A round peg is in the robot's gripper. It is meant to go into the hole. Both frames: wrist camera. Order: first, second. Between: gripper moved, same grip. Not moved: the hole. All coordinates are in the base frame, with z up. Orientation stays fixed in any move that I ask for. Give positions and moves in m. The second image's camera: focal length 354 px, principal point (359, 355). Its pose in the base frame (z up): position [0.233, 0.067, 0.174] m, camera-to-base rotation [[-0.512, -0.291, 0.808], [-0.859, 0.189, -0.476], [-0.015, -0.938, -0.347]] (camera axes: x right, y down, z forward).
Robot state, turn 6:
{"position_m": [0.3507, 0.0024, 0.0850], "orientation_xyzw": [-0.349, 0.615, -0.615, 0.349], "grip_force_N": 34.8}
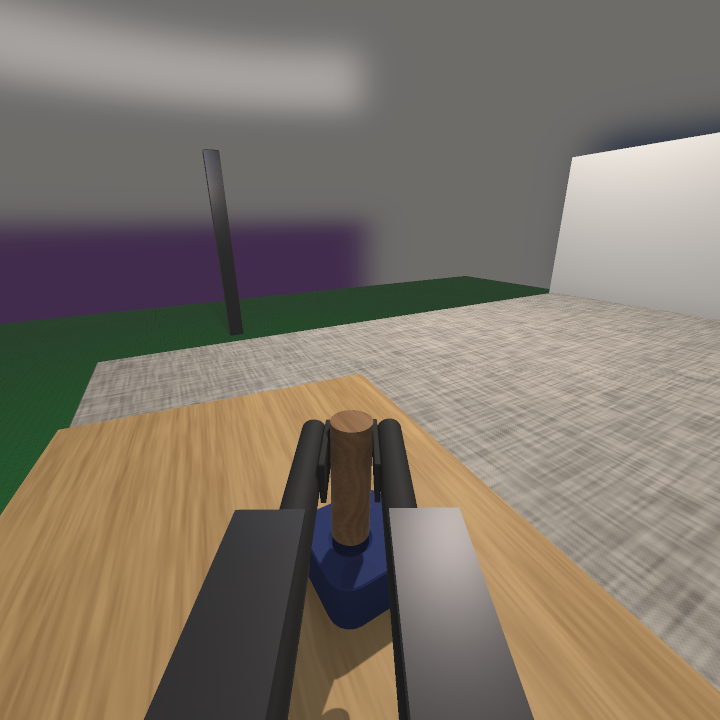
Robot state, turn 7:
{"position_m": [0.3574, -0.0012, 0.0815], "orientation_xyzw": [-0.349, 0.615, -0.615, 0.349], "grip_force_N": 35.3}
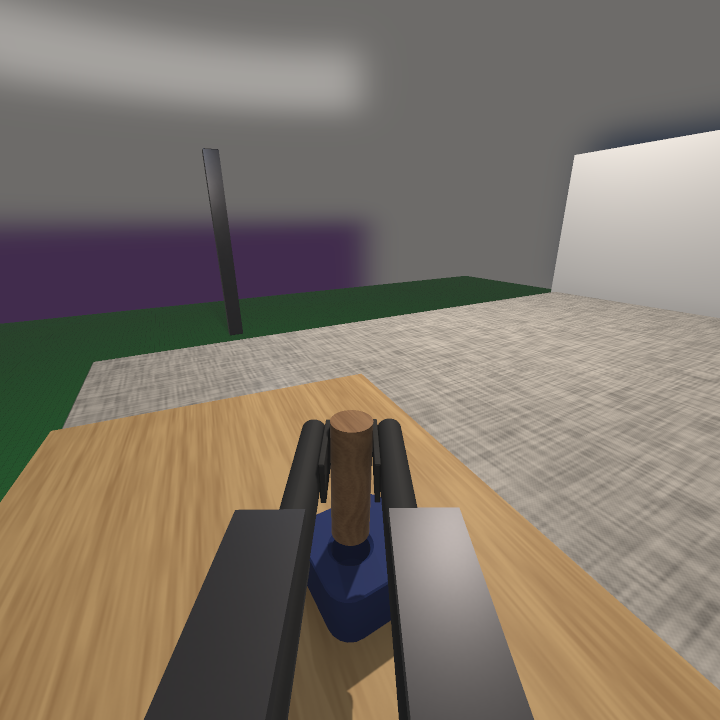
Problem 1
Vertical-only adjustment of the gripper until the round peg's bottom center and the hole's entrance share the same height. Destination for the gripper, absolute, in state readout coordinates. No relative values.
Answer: [0.3574, -0.0012, 0.0746]

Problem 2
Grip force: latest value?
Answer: 35.3 N

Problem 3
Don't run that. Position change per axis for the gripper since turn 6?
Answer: [0.0067, -0.0036, -0.0035]

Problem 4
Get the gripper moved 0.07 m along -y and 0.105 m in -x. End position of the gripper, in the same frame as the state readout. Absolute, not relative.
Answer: [0.2524, -0.0712, 0.0815]
